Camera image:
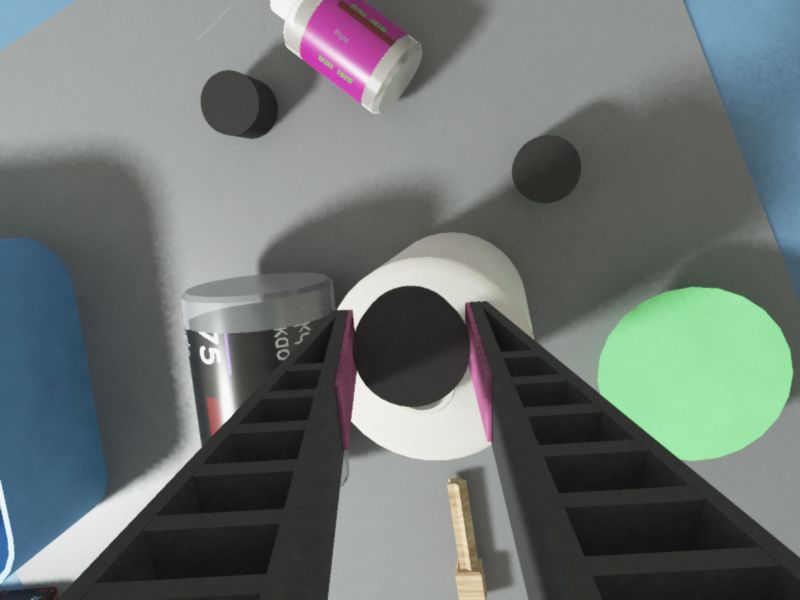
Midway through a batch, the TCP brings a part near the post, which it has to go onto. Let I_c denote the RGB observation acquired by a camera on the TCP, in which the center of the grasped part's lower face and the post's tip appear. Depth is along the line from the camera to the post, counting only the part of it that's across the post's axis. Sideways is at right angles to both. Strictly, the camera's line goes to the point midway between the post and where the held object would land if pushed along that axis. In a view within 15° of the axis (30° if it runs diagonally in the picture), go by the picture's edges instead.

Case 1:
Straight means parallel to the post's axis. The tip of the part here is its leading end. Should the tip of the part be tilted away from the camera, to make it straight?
No
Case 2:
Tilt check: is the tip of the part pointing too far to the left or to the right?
left
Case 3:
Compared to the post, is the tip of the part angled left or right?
Left.
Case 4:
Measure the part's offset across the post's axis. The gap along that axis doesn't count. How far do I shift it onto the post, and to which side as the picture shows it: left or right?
8 mm to the right
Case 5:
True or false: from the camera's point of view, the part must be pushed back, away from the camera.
True
